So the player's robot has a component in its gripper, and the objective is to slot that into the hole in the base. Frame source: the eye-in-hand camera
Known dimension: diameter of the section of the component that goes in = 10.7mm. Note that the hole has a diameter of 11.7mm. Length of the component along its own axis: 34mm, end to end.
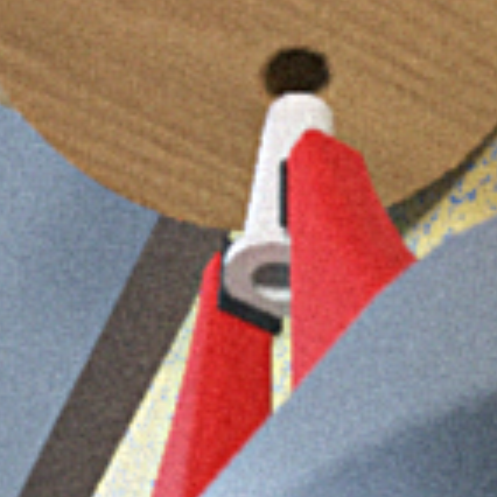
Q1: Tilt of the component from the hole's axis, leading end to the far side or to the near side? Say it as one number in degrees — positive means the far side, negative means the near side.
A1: -10
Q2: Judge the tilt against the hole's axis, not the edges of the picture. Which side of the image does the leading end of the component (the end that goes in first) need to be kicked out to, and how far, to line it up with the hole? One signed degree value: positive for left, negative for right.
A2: 7°
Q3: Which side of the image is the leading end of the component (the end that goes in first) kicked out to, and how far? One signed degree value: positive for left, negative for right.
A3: -7°
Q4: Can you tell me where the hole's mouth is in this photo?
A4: (297, 82)
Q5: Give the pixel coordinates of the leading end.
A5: (300, 122)
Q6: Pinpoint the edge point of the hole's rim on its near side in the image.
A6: (295, 50)
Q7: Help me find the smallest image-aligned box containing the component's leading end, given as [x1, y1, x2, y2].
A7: [267, 94, 334, 148]
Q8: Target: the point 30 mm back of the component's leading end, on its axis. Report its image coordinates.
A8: (281, 259)
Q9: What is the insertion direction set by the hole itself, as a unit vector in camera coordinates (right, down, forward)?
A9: [0.00, -0.57, 0.82]
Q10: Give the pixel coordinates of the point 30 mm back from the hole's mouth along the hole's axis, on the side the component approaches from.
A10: (301, 169)
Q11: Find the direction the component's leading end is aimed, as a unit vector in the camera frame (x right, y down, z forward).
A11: [0.11, -0.71, 0.70]
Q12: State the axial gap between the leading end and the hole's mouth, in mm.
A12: 14.6 mm
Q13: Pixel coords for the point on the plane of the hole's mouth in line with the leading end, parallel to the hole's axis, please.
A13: (298, 83)
